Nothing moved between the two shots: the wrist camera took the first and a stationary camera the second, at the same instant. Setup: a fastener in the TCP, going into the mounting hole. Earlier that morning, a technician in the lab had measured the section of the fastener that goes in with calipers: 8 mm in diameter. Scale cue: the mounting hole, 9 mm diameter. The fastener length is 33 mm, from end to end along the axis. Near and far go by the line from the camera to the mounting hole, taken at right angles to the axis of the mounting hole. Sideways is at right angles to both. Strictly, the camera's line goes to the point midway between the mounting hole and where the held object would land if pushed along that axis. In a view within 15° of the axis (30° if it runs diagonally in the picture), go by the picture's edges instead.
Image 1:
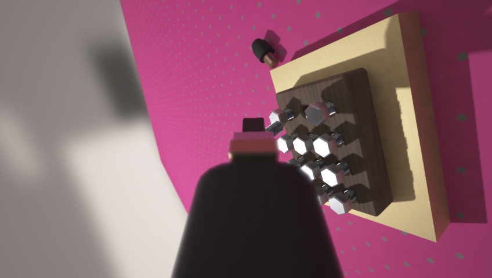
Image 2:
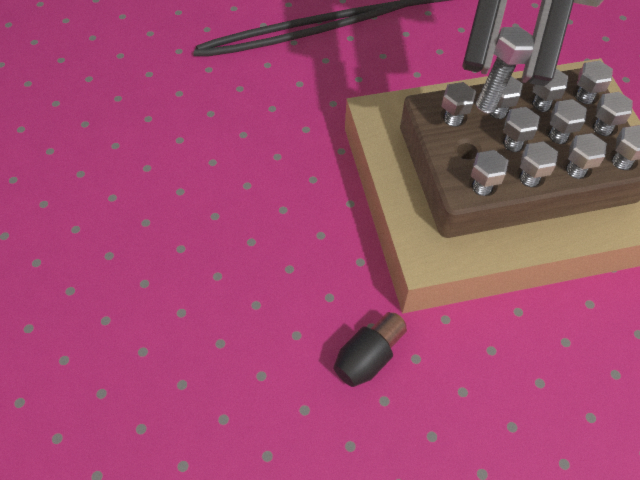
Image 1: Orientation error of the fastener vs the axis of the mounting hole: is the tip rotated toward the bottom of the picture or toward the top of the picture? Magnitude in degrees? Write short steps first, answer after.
Tip at (279, 125)
10 mm back along its center line: (269, 133)
If it were straight, that would be at (267, 130)
The difference has a component of 2.7 px toward the bottom of the picture
At about 1.56 px/mm, that's 2.7 / 1.56 = 1.7 mm
Its rear end leans asin(1.7 / 10) = 10° that way, so its tip points toward the top of the picture
Answer: 10° up

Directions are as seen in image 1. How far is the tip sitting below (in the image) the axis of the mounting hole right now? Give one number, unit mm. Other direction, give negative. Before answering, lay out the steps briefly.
Tip at (279, 125), mounting hole at (306, 111)
Gap along the axis ≈ 26.2 mm
Pushed straight in, it lands at (306, 113)
Its miss has a component of 1.9 px toward the bottom of the picture
Scale that way ≈ 1.39 px/mm
Offset = 1.9 / 1.39 = 1.4 mm
Answer: 1.4
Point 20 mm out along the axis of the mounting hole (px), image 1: (286, 120)
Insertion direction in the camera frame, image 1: [0.81, -0.36, 0.46]
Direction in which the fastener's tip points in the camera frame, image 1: [0.72, -0.51, 0.47]
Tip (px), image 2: (485, 106)
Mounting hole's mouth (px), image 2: (468, 149)
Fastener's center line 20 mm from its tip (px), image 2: (504, 65)
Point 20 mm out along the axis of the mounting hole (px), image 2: (478, 117)
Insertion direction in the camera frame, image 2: [-0.01, 0.52, 0.85]
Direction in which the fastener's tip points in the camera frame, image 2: [-0.15, 0.59, 0.79]
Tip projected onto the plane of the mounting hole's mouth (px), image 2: (471, 149)

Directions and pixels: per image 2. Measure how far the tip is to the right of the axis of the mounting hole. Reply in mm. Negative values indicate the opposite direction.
1.3

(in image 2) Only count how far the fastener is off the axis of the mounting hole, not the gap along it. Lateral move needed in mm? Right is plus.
-1.3 mm
